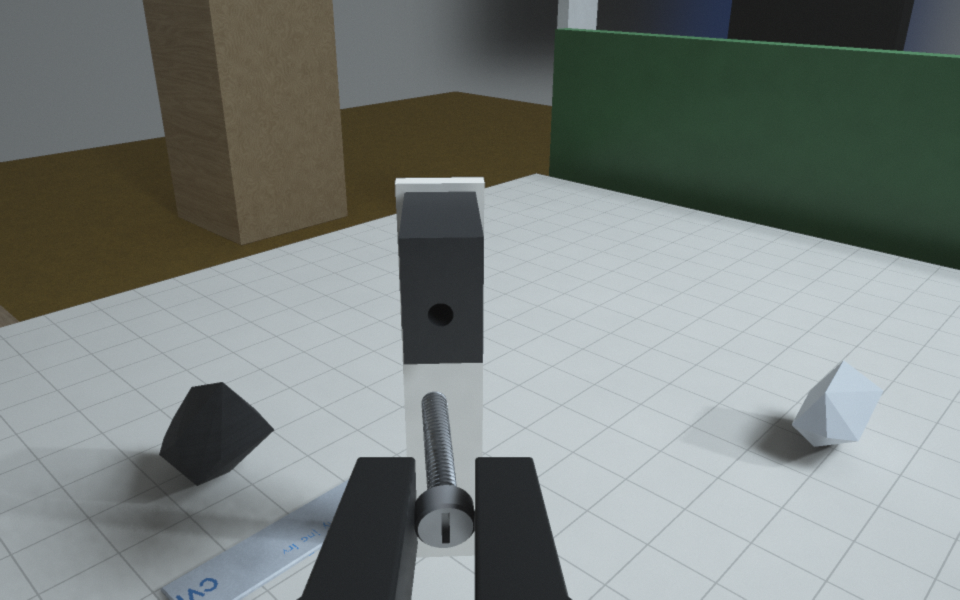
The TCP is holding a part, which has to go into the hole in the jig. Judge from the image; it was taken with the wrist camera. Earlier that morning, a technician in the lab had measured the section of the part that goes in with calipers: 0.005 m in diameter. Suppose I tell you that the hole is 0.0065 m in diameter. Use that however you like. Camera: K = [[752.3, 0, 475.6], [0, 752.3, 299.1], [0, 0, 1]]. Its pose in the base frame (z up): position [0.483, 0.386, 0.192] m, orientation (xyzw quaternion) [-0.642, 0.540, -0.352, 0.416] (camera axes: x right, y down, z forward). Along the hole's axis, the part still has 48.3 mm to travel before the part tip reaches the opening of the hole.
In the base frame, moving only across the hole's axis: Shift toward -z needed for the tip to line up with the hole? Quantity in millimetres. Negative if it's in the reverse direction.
4.7
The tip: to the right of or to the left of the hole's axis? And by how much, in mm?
1.6 mm left
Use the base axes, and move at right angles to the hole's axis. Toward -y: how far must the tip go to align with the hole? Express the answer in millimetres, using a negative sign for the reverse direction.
1.5
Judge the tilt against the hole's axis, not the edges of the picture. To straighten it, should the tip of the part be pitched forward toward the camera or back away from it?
The tip should be pitched back away from the camera.
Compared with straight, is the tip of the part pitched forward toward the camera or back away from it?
The tip is pitched forward toward the camera.
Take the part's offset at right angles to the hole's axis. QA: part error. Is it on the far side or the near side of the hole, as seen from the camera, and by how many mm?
Near side, 4.7 mm
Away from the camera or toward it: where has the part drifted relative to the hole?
Toward it
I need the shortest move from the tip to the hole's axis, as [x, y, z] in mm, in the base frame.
[0.3, -1.5, -4.7]
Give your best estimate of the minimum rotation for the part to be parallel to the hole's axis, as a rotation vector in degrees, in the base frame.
[-1, 5, -3]
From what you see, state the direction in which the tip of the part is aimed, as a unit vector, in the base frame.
[0.96, 0.27, 0.10]
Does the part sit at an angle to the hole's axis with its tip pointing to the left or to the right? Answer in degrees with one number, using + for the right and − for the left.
-3
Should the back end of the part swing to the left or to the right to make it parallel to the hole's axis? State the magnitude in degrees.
3° left
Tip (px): [434, 401]
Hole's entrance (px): [440, 315]
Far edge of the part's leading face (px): [434, 411]
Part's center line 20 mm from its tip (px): [440, 474]
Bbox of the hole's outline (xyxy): [427, 303, 453, 326]
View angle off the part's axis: 37°
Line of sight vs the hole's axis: 25°
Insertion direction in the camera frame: [-0.05, -0.41, 0.91]
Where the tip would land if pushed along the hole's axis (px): [434, 298]
